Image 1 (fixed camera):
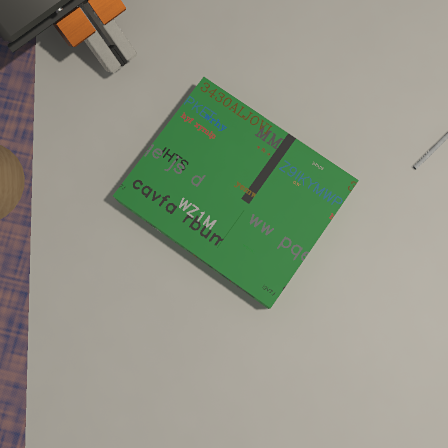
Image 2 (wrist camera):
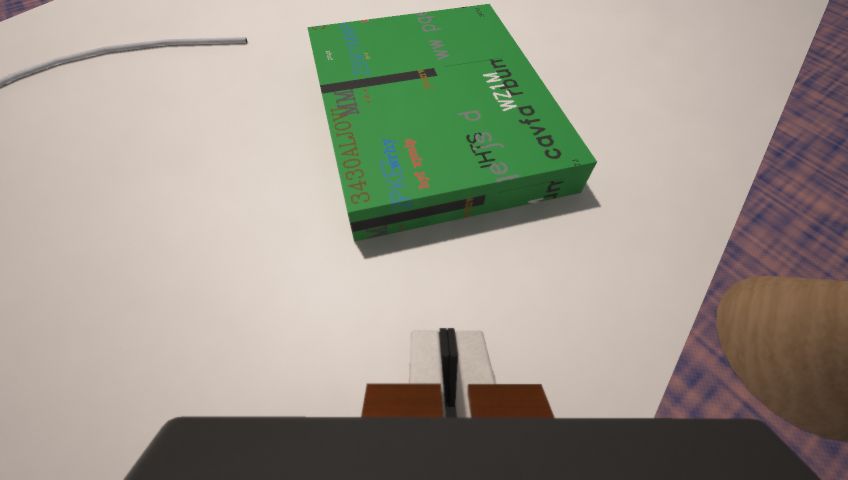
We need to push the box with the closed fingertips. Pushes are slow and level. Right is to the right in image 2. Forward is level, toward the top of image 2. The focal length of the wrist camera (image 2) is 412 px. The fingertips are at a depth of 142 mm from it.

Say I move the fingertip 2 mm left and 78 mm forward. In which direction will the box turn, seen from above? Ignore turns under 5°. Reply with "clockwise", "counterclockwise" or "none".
none
